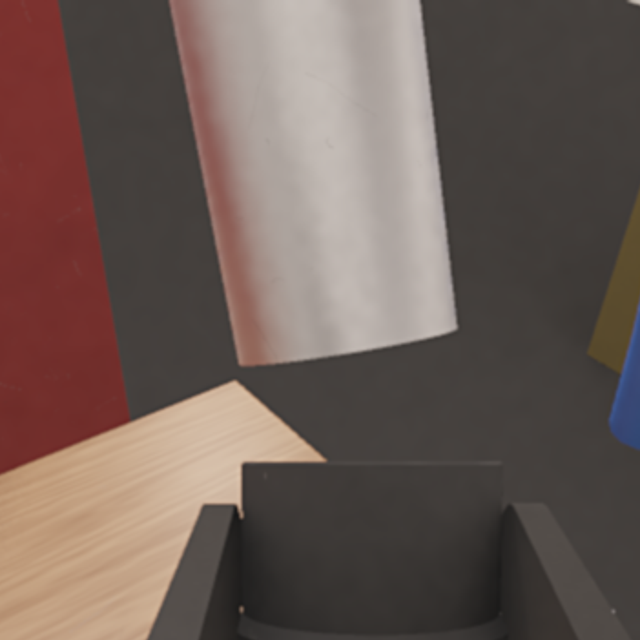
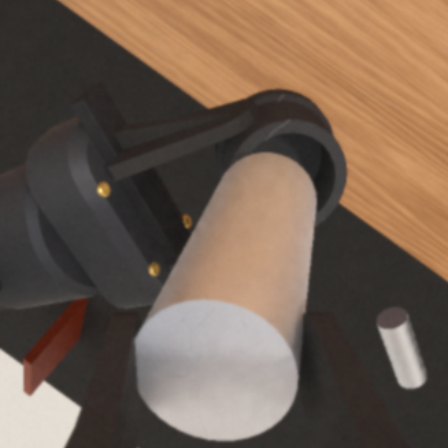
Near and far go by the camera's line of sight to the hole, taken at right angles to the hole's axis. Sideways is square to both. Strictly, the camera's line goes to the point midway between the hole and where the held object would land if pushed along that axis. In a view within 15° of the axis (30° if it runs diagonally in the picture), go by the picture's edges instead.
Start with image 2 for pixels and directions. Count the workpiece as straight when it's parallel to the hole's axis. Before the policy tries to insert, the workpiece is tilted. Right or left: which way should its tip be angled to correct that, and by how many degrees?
Left, 11 degrees
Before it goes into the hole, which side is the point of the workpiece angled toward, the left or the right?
It's angled toward the right.
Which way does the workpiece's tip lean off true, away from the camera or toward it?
Away
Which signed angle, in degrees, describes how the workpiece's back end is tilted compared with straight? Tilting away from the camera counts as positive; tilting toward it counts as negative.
-9°
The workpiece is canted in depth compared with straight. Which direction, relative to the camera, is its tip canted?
Away from the camera
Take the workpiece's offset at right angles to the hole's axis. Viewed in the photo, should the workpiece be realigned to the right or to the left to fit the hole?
Right
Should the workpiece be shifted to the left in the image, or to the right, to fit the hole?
It should be shifted to the right.
